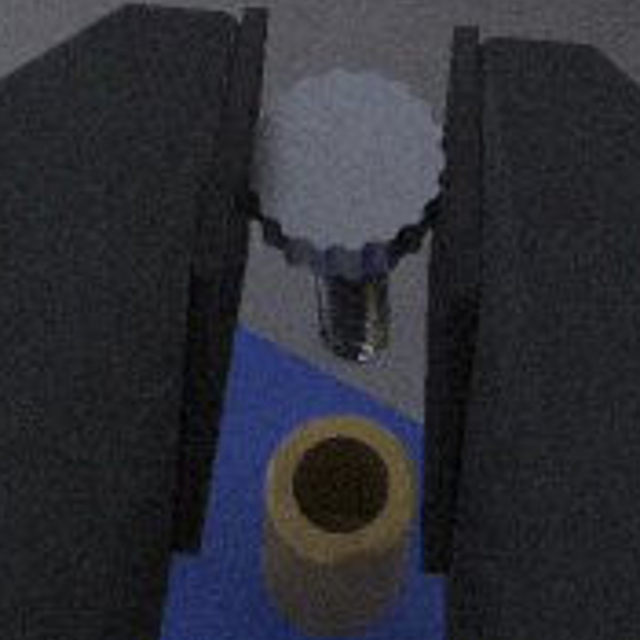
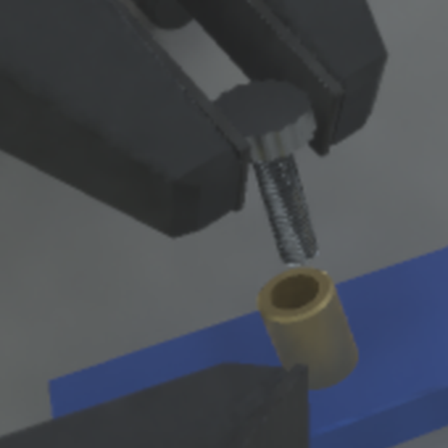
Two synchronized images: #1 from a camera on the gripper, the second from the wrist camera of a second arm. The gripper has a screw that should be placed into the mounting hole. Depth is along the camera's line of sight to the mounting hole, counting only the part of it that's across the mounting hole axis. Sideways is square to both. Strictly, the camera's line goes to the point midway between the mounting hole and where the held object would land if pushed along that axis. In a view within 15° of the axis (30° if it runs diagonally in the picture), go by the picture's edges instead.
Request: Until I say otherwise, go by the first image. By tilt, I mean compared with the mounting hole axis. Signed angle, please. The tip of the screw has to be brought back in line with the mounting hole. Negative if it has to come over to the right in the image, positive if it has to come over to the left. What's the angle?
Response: 3.9°

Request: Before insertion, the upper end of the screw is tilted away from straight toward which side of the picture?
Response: Left

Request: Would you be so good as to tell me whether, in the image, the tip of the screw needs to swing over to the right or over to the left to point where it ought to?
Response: It needs to swing 3.9° over to the left.

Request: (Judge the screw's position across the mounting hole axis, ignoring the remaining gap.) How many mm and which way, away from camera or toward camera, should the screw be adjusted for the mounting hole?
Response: 4.8 mm toward the camera.

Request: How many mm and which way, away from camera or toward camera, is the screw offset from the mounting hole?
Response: 4.8 mm away from the camera.
